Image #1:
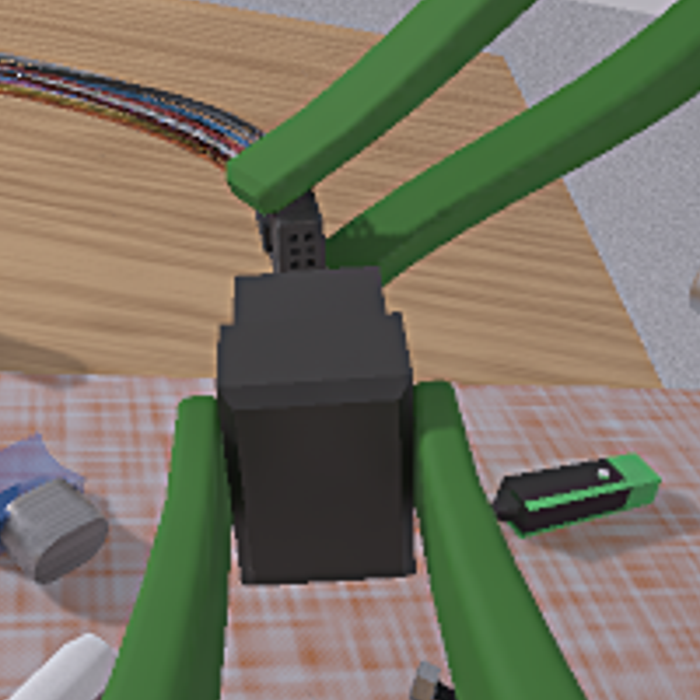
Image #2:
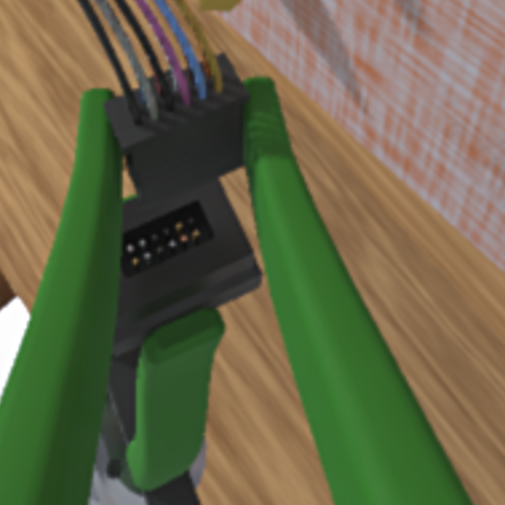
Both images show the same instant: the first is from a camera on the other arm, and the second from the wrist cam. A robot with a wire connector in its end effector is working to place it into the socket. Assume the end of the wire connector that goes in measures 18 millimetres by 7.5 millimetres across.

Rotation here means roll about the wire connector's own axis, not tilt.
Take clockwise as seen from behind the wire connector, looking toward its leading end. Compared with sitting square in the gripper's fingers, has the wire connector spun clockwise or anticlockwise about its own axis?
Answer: Anticlockwise
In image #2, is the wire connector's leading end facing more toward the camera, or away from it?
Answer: Away
